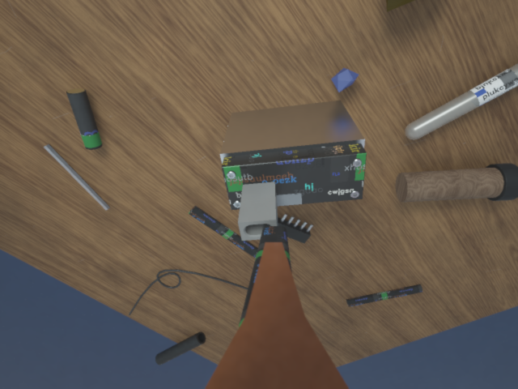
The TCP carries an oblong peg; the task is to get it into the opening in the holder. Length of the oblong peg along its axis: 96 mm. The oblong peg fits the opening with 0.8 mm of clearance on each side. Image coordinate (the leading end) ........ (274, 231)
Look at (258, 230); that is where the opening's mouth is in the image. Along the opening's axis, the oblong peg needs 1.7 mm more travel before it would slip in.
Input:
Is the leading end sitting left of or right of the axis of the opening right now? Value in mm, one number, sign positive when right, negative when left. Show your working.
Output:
Leading end at (274, 231), opening at (258, 230)
Gap along the axis ≈ 1.7 mm
Pushed straight in, it lands at (274, 229)
Its miss has a component of 15.9 px right
Scale that way ≈ 1.82 px/mm
Offset = 15.9 / 1.82 = 8.7 mm
Answer: 8.7
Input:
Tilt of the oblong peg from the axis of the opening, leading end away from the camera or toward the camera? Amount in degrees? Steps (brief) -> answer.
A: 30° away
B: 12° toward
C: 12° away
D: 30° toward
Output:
If it were straight, the oblong peg would be seen about 43° from end-on
It's seen about 13° from end-on
Its rear end leans 43 - 13 = 30° toward the camera, so its leading end points away from the camera
Answer: A
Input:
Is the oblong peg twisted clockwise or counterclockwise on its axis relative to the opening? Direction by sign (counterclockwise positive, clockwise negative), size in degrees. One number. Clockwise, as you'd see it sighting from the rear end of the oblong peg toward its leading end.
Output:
-5
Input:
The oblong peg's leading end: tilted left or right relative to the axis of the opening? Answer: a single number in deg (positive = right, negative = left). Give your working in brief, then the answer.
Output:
Leading end at (274, 231)
10 mm back along its center line: (274, 235)
If it were straight, that would be at (274, 244)
The difference has a component of 0.8 px left
At about 1.96 px/mm, that's 0.8 / 1.96 = 0.4 mm
Its rear end leans asin(0.4 / 10) = 2° that way, so its leading end points right
Answer: 2
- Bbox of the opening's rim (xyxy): [245, 224, 271, 236]
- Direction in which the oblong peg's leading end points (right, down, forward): [0.07, -0.10, 0.99]
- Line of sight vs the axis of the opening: 42°
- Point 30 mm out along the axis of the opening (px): (256, 274)
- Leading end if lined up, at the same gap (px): (258, 232)
